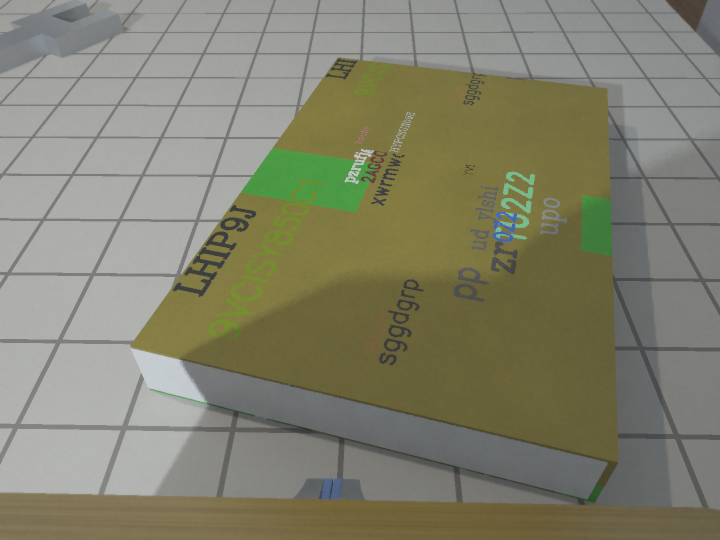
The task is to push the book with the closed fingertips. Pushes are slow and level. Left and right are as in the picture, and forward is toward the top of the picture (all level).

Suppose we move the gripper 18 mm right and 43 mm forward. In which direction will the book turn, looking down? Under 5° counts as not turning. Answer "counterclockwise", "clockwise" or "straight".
straight
